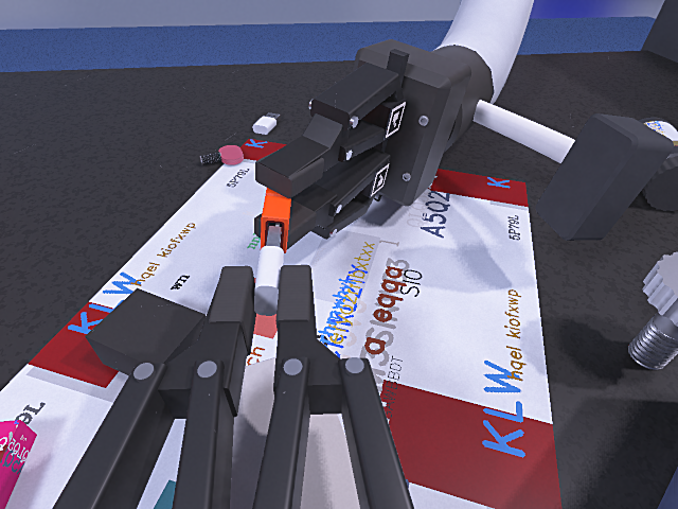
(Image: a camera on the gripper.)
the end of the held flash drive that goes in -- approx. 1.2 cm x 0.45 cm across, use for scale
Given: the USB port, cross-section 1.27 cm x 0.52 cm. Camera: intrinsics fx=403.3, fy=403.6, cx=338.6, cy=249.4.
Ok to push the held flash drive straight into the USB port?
Yes. It's lined up and straight, so slide it straight in.
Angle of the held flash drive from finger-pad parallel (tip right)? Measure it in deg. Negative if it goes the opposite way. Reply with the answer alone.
0.0
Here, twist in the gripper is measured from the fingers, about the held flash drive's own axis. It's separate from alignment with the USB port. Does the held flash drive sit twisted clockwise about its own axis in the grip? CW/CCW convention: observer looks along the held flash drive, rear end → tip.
Yes
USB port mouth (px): (274, 236)
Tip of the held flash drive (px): (274, 238)
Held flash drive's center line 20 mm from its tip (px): (269, 277)
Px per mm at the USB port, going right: 2.7
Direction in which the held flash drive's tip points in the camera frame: [-0.04, -0.67, 0.74]
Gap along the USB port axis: 1.5 mm
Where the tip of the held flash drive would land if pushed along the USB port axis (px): (274, 235)
